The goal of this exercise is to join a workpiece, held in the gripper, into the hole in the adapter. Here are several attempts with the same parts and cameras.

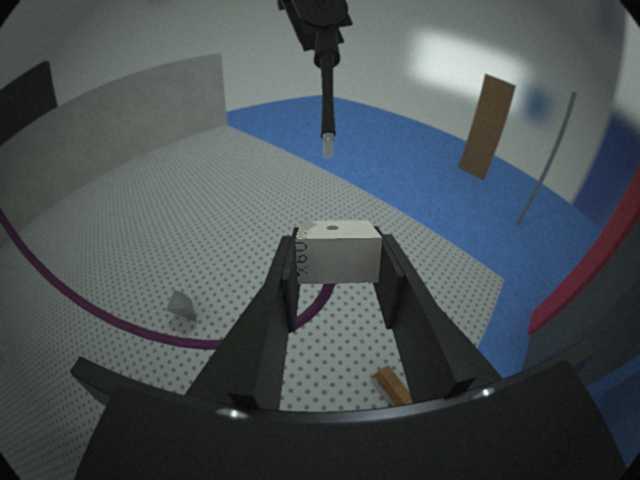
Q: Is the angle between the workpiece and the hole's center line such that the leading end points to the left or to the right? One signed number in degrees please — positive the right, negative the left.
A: 0

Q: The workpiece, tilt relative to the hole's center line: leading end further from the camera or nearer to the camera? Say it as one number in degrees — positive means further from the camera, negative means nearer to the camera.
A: -10

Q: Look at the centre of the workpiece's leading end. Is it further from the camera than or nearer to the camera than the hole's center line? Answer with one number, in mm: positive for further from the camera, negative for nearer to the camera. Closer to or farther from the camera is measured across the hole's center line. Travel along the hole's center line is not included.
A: +7

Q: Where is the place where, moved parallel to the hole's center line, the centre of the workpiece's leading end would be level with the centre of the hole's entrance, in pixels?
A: (329, 223)

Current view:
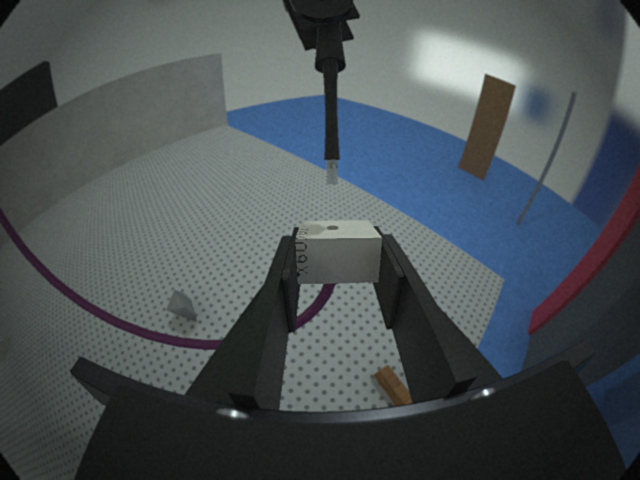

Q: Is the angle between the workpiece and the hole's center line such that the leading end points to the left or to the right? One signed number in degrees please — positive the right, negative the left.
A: 0

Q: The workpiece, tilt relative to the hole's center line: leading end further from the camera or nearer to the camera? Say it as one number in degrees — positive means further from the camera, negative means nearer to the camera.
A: 0

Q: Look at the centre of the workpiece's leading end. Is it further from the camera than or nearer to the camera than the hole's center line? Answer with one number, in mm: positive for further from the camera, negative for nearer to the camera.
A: 0

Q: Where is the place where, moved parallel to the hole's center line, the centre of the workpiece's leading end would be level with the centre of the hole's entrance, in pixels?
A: (332, 227)

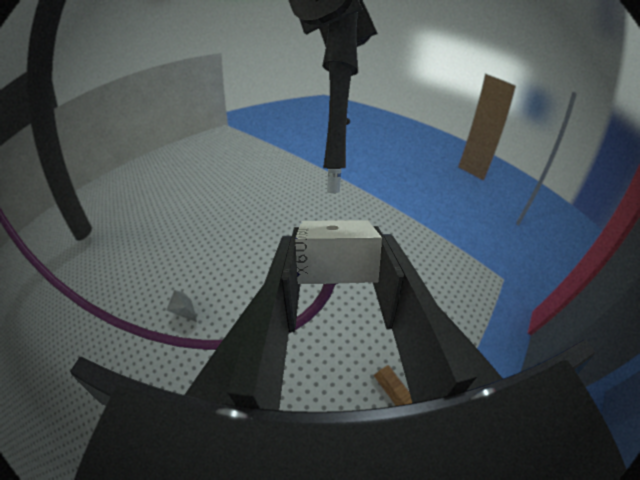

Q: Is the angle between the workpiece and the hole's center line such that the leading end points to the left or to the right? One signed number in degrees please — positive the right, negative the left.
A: -4

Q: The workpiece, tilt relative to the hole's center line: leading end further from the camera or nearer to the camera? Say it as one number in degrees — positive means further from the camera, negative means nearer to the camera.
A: +3

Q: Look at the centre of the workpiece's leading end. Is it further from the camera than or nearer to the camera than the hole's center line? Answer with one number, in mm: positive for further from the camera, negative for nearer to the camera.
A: -2

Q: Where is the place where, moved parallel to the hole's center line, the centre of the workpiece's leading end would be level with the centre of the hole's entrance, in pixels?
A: (333, 228)

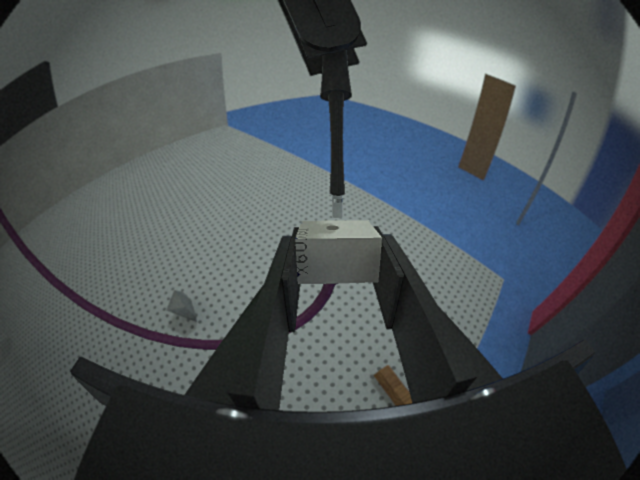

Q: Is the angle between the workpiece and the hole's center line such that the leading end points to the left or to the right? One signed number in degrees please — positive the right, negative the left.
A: 0

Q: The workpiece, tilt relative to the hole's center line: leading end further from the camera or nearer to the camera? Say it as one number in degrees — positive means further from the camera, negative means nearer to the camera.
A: 0

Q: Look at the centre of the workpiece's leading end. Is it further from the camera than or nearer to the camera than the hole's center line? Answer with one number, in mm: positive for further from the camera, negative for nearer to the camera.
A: +1

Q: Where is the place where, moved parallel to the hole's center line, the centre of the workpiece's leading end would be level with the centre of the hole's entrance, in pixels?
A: (337, 227)

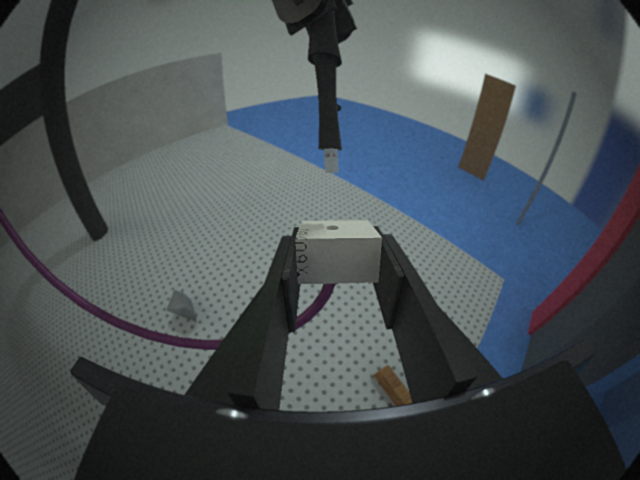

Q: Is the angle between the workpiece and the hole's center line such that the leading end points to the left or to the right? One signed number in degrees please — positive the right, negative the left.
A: +2

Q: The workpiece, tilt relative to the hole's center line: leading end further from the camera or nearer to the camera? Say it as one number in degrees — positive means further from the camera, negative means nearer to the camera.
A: -2

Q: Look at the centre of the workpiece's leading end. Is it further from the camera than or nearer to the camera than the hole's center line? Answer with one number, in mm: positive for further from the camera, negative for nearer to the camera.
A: +2

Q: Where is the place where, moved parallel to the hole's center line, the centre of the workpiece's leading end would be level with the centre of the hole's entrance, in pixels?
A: (332, 226)

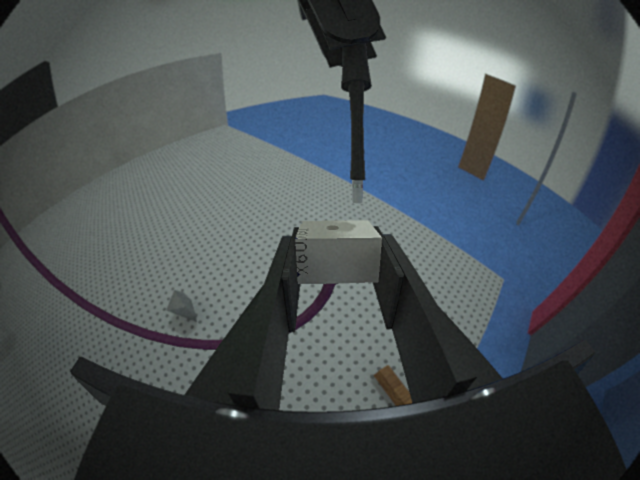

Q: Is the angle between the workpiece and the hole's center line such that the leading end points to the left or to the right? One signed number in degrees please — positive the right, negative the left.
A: 0

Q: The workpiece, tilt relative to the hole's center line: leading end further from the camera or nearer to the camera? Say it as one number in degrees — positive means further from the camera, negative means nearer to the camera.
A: 0

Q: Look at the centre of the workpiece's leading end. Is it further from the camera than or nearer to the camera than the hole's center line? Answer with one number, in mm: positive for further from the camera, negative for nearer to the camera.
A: +4

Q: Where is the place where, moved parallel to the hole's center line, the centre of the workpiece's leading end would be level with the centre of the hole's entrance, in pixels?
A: (356, 225)

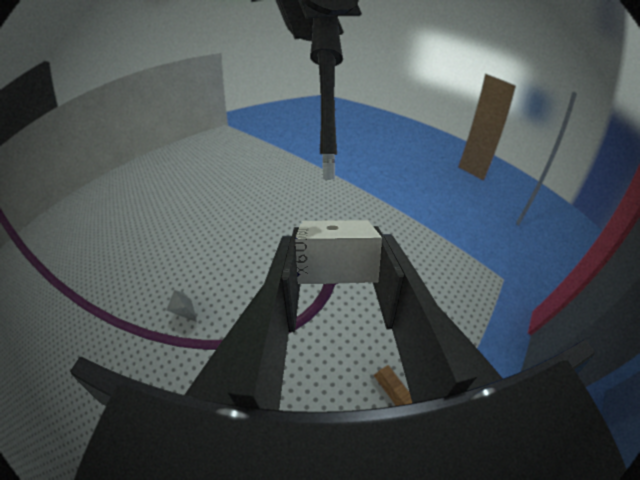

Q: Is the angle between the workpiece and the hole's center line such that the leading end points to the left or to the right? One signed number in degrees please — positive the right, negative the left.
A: 0

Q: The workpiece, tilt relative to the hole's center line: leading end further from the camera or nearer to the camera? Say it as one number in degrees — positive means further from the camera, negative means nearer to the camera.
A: 0

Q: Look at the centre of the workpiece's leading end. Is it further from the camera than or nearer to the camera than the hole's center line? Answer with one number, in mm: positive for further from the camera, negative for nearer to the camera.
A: -3

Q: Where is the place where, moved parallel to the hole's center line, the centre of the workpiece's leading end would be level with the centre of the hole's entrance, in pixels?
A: (329, 230)

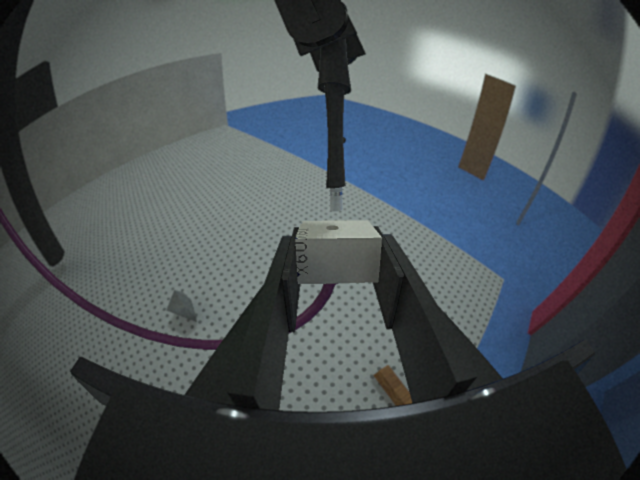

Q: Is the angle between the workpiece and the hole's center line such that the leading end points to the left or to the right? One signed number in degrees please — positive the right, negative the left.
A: 0

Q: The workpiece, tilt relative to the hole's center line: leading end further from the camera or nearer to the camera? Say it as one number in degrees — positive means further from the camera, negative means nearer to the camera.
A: 0

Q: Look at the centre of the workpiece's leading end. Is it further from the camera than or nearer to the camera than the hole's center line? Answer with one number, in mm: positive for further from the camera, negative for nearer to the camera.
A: 0

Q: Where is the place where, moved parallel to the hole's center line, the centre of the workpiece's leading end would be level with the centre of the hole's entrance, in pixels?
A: (336, 227)
